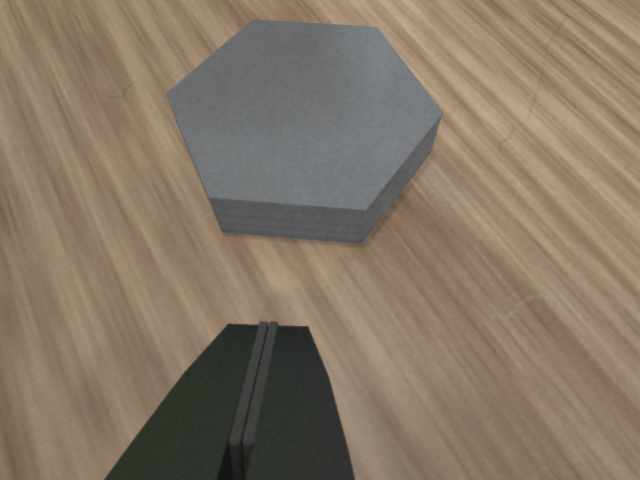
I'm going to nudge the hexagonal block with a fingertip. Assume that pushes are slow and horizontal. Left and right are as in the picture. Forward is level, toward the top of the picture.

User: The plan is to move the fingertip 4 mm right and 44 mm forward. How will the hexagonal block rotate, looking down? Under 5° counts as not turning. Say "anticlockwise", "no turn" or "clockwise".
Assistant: no turn
